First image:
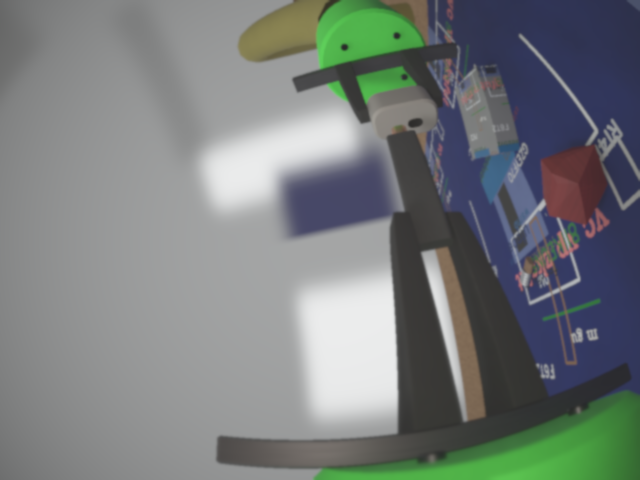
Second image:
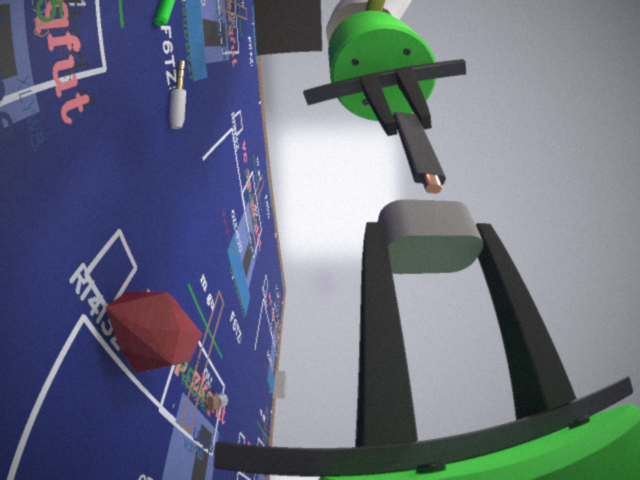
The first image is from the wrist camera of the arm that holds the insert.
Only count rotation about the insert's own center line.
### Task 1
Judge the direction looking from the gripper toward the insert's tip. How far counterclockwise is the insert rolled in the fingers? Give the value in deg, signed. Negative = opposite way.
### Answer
+19

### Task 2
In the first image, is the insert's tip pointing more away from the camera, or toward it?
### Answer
away

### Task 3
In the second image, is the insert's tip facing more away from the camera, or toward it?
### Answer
toward

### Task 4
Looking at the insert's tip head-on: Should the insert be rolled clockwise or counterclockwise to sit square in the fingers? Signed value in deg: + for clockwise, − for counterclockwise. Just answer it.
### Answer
-19
